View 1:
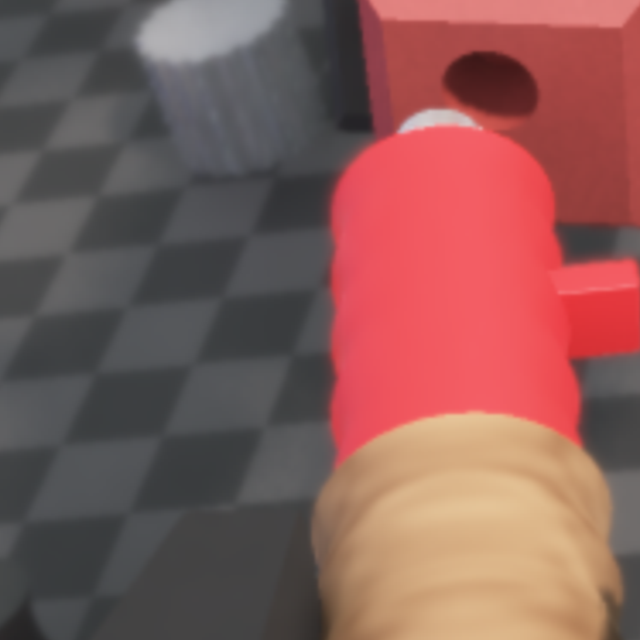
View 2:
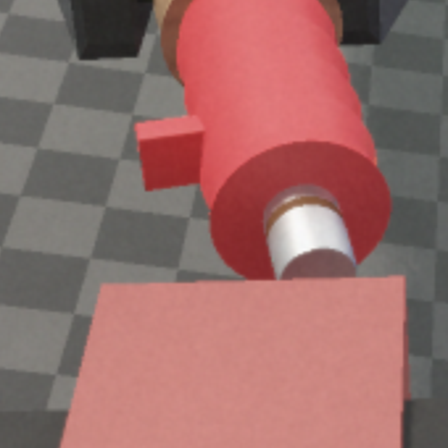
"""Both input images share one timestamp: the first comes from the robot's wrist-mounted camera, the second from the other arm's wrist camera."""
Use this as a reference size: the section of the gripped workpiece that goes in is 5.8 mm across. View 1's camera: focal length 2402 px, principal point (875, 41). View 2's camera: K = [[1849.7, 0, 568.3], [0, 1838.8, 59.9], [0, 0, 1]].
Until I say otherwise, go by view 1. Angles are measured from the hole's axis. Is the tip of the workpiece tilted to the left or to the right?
The tip is tilted to the left.

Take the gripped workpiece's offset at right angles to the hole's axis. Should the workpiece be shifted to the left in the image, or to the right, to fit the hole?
It should be shifted to the right.

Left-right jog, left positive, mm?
-2.2 mm

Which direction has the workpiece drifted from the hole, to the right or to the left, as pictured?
It has drifted to the left.

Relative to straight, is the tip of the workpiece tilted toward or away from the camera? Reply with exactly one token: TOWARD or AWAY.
AWAY

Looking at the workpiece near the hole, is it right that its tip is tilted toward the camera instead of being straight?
No

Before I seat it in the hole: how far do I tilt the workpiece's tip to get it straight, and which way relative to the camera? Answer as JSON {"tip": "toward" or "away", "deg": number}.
{"tip": "toward", "deg": 4.6}
